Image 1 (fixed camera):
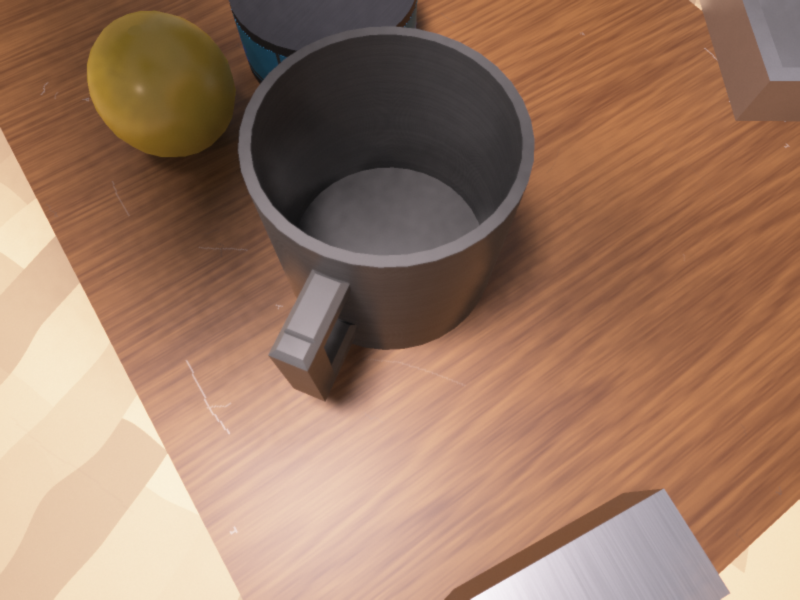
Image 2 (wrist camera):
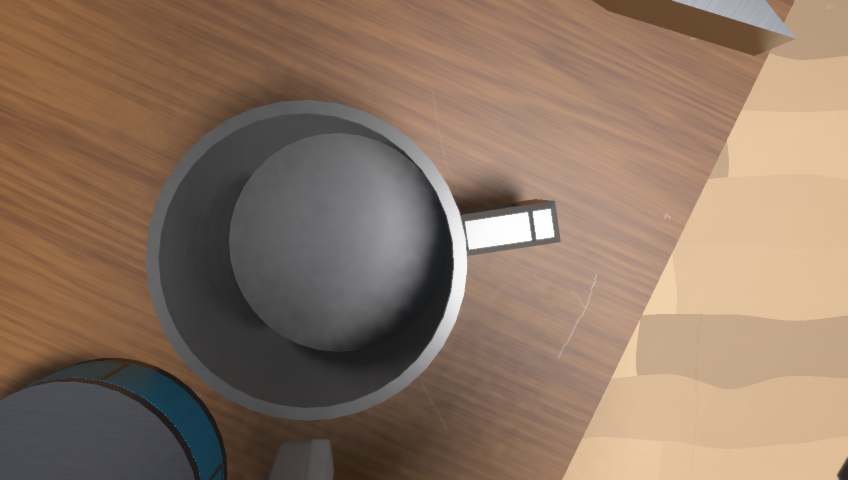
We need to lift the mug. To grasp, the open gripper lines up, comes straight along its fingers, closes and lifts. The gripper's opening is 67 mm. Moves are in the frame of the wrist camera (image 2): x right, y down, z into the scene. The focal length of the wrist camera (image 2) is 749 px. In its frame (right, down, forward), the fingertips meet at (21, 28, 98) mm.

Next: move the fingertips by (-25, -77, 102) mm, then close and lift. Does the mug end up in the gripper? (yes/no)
no
